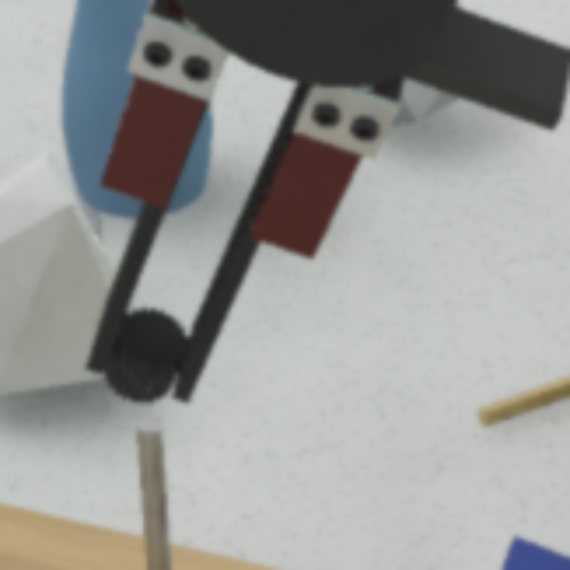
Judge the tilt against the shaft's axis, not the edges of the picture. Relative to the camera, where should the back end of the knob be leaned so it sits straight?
Away from the camera
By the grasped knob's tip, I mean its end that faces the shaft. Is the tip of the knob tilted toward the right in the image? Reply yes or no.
no
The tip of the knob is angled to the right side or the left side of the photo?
It is angled to the left side.
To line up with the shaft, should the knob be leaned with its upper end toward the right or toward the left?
Its upper end should be leaned toward the left.
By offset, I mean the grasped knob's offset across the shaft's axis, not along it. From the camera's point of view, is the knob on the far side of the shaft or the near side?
The near side
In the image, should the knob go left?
No
